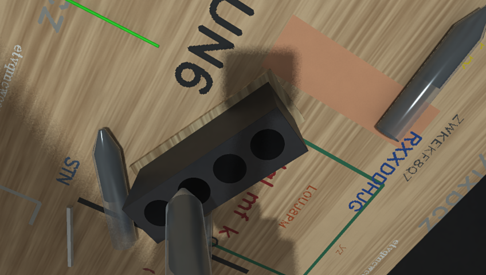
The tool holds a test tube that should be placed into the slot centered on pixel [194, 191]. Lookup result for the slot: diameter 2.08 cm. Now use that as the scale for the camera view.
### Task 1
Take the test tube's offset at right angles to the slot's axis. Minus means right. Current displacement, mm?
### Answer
7 mm
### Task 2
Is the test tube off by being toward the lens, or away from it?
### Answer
Toward the lens, 8 mm.
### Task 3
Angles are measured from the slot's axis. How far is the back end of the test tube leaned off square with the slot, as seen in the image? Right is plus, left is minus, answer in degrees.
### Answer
9°
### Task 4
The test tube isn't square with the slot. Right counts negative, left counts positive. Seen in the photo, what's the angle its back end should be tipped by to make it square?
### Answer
9°
